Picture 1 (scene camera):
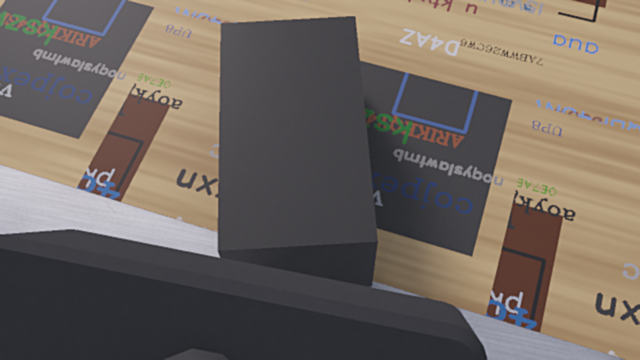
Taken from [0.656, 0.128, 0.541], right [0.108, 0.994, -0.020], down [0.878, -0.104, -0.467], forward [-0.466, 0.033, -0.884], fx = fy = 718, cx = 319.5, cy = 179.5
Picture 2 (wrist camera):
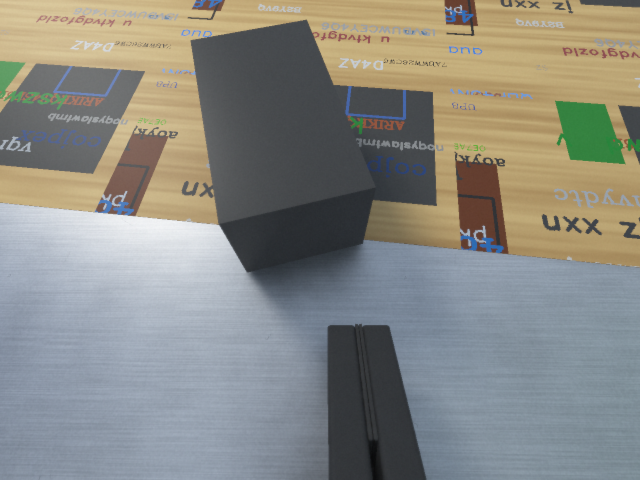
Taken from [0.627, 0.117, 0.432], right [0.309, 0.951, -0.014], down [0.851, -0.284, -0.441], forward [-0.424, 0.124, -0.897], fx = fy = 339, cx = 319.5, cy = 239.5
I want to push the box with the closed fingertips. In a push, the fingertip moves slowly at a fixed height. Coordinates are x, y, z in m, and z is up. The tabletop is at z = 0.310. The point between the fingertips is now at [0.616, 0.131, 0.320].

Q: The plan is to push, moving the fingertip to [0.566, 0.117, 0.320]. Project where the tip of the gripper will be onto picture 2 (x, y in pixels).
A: [272, 232]

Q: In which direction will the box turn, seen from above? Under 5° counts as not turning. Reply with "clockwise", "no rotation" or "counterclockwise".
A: clockwise

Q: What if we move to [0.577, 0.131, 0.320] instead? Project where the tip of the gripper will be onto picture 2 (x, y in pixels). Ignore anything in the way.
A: [318, 246]

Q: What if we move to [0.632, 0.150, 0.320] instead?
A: [432, 385]
